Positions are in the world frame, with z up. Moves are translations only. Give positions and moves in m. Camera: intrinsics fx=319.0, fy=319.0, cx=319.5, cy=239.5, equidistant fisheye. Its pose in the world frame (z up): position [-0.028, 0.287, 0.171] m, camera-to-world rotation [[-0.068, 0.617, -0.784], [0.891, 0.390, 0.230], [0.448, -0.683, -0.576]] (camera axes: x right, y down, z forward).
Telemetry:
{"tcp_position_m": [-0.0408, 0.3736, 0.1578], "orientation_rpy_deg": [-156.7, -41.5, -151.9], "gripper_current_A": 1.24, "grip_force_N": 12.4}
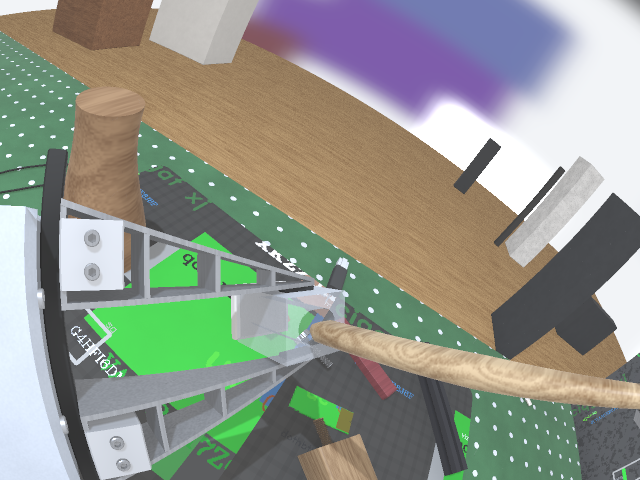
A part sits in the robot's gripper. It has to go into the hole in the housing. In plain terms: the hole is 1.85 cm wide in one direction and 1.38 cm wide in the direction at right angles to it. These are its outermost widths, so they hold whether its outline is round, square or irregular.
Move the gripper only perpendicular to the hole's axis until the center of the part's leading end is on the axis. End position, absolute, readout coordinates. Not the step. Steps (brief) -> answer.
Now at [-0.0408, 0.3736, 0.1578]
Move by [-0.0008, 0.0007, 0.0002]
x: -0.0408 - 0.0008 = -0.0416
y: 0.3736 + 0.0007 = 0.3743
z: 0.1578 + 0.0002 = 0.1580
Final answer: [-0.0416, 0.3743, 0.1580]
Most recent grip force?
12.4 N
